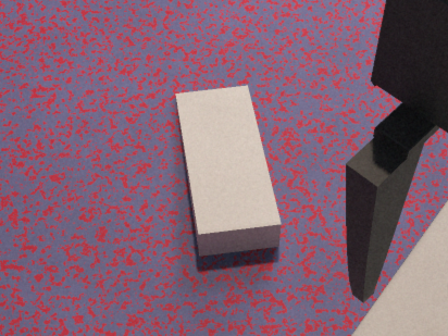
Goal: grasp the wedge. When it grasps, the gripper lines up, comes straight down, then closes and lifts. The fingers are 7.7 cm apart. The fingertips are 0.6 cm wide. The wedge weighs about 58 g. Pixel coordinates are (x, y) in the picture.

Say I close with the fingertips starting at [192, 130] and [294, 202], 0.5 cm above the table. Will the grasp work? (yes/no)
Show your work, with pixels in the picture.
Way in: a finger hits the wedge at [188, 129].
Answer: no
